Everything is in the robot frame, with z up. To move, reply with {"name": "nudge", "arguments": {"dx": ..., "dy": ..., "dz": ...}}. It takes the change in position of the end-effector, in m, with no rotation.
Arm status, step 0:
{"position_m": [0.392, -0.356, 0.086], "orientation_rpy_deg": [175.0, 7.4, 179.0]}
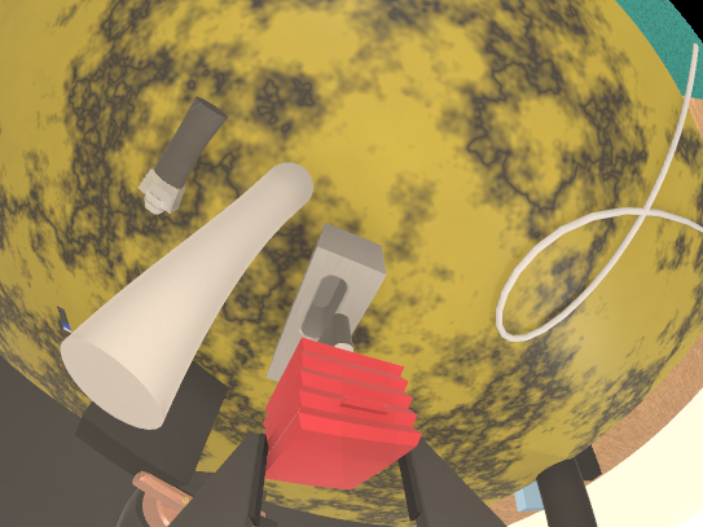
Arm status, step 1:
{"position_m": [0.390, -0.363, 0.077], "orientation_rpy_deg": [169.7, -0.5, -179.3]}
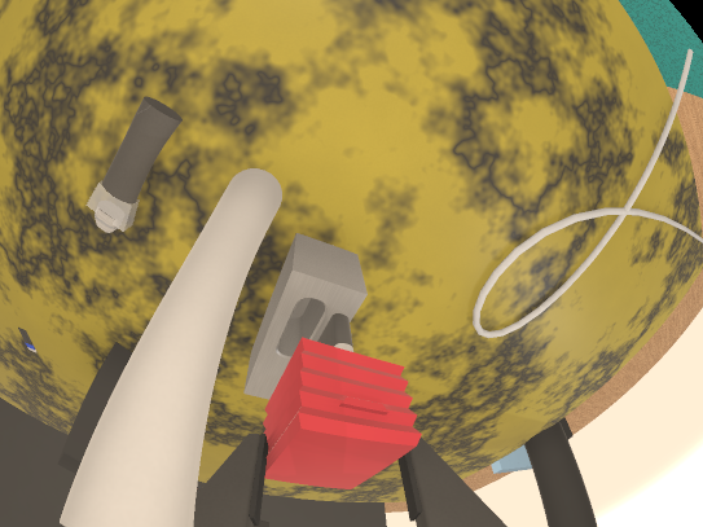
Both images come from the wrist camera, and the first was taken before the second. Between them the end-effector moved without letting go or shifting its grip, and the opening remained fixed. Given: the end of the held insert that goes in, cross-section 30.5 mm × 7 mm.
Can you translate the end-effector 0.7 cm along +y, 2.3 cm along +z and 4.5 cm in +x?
{"name": "nudge", "arguments": {"dx": 0.045, "dy": 0.007, "dz": 0.023}}
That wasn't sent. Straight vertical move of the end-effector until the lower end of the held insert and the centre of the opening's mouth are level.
{"name": "nudge", "arguments": {"dx": 0.000, "dy": 0.000, "dz": -0.001}}
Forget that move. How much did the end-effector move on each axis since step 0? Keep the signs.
[-0.002, -0.007, -0.009]
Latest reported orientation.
[169.7, -0.5, -179.3]
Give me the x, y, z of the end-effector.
[0.390, -0.363, 0.077]
